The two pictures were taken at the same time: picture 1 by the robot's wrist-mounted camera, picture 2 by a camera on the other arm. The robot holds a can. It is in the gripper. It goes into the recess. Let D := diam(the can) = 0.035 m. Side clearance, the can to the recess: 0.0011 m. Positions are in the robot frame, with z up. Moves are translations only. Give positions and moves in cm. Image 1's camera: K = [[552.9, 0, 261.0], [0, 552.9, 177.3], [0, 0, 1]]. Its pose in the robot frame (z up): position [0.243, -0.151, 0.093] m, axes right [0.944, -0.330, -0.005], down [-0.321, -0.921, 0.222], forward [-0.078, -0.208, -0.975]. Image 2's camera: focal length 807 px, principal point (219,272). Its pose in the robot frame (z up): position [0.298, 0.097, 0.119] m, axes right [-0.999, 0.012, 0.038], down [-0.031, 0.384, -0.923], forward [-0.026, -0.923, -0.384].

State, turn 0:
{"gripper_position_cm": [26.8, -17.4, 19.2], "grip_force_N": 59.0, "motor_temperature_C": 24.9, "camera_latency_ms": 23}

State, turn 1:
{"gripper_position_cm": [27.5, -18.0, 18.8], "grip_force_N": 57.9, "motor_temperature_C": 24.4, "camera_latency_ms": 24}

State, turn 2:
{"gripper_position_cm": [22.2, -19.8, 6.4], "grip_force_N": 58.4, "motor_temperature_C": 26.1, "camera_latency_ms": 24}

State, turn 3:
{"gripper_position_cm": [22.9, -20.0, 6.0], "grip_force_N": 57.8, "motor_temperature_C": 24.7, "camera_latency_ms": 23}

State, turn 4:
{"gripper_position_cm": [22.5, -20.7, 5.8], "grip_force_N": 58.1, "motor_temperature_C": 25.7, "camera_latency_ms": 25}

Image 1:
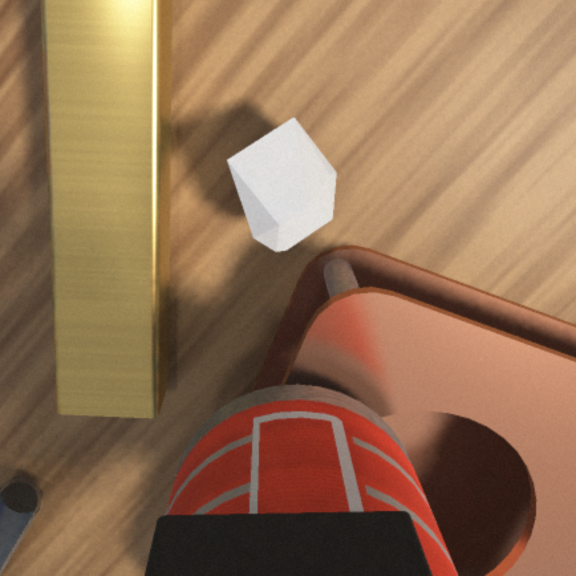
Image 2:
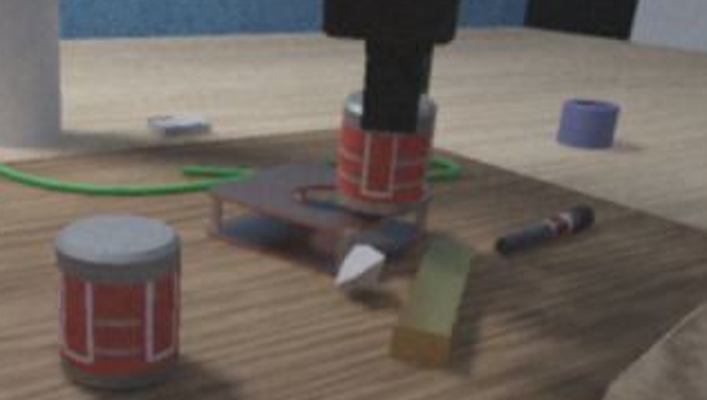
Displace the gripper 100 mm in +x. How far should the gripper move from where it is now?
[10.0, 0.0, 0.0]
